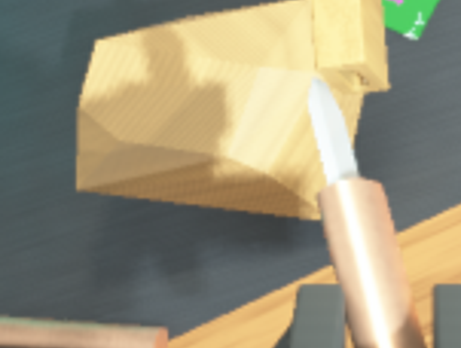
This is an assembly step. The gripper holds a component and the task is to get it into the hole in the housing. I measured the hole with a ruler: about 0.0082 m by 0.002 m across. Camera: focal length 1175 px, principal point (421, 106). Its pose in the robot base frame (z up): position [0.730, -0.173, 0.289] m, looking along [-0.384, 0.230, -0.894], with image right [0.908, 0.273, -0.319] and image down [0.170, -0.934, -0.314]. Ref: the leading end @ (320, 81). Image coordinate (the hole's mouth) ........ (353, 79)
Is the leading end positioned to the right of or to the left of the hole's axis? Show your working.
Leading end at (320, 81), hole at (353, 79)
Gap along the axis ≈ 0.3 mm
Pushed straight in, it lands at (320, 78)
Its miss has a component of 33.2 px to the left
Scale that way ≈ 8.82 px/mm
Offset = 33.2 / 8.82 = 3.8 mm
=> Left
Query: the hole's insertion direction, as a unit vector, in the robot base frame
[-0.34, 0.94, 0.10]
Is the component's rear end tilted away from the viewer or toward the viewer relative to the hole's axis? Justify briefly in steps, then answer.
If it were straight, the component would be seen about 73° from end-on
It's seen about 64° from end-on
Its rear end leans 73 - 64 = 9° toward the viewer, so its leading end points away from the viewer
=> Toward
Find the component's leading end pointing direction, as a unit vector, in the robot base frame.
[-0.54, 0.84, 0.00]
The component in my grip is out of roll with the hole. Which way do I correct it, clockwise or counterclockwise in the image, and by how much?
Clockwise, by 12°.
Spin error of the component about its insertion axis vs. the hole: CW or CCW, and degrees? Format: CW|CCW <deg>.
CCW 12
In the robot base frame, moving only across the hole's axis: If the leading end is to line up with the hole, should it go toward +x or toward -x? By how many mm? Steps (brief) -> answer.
Move to the right ≈ 3.8 mm, along [0.87, 0.35, -0.36]
Move away from the viewer ≈ 1.1 mm, along [-0.37, -0.04, -0.93]
x: 3.8 × 0.87 + 1.1 × -0.37 = 2.9 mm
=> 2.9 mm +x
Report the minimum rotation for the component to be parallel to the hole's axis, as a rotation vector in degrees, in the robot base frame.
[5, 3, -13]
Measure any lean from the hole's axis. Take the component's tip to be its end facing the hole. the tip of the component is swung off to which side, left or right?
left
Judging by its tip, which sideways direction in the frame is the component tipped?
Left
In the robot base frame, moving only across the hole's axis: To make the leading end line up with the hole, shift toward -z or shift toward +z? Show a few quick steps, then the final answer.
Move to the right ≈ 3.8 mm, along [0.87, 0.35, -0.36]
Move away from the viewer ≈ 1.1 mm, along [-0.37, -0.04, -0.93]
z: 3.8 × -0.36 + 1.1 × -0.93 = -2.4 mm
=> -z
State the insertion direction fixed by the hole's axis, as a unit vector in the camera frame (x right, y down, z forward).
[-0.08, -0.96, 0.26]
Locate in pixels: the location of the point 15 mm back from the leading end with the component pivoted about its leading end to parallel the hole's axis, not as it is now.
(328, 211)
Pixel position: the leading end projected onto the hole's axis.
(353, 81)
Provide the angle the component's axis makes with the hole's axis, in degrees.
14
